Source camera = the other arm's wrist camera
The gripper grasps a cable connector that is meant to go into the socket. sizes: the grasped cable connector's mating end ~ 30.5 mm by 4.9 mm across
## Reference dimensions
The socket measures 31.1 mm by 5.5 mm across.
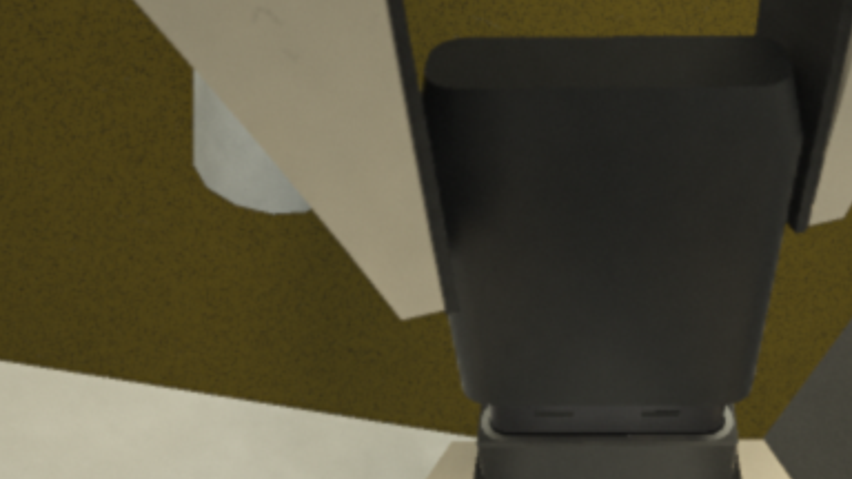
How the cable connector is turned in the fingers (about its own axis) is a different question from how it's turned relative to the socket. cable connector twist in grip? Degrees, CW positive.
+20°
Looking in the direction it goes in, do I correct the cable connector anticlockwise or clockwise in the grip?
anticlockwise
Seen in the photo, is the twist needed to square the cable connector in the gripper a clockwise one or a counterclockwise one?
It's a counterclockwise twist.
